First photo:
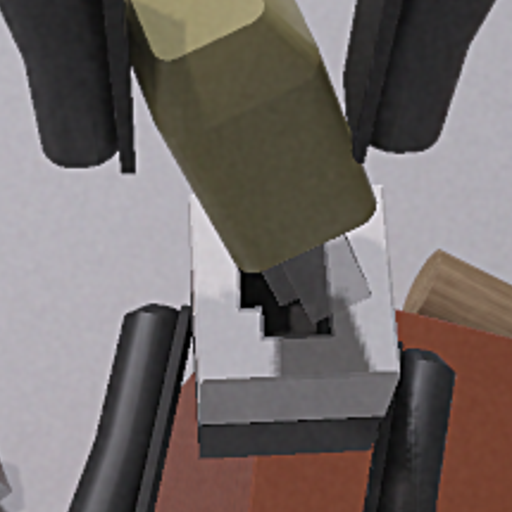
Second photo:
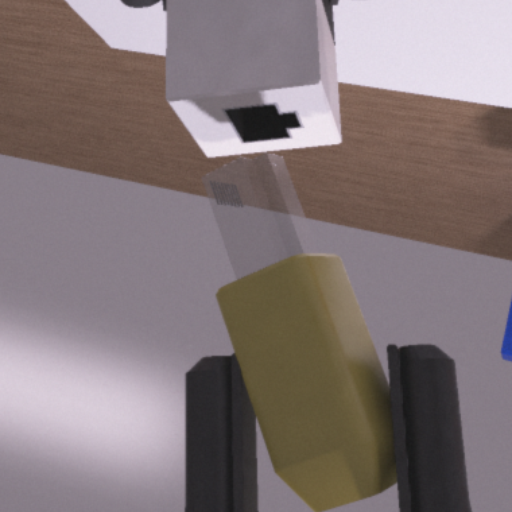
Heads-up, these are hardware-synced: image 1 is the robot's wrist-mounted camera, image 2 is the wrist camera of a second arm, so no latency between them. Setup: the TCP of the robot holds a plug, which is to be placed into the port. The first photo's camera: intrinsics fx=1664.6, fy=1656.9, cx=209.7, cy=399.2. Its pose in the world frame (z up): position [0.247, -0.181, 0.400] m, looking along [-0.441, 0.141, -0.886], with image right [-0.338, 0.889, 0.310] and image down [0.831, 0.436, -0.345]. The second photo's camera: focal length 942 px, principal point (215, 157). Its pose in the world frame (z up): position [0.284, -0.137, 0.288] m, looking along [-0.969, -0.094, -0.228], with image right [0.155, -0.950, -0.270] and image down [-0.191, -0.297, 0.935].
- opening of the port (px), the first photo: (293, 281)
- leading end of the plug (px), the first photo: (322, 265)
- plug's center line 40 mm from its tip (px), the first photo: (212, 32)
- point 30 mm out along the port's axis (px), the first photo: (312, 162)
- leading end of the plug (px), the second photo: (241, 169)
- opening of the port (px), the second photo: (258, 123)
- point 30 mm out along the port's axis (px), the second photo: (264, 335)
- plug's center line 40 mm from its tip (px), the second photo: (344, 458)
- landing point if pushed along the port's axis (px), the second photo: (240, 123)
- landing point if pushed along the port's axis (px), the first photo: (317, 289)
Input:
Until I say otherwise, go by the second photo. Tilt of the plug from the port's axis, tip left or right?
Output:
left
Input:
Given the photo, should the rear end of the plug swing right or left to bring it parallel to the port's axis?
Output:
left
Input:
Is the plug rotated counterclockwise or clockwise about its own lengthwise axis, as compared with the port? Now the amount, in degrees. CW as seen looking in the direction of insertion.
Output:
counterclockwise, 17.3°
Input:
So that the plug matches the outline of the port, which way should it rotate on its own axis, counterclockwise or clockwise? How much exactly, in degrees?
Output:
clockwise, 17.3°
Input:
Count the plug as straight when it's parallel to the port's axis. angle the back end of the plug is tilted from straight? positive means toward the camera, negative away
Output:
-5.3°
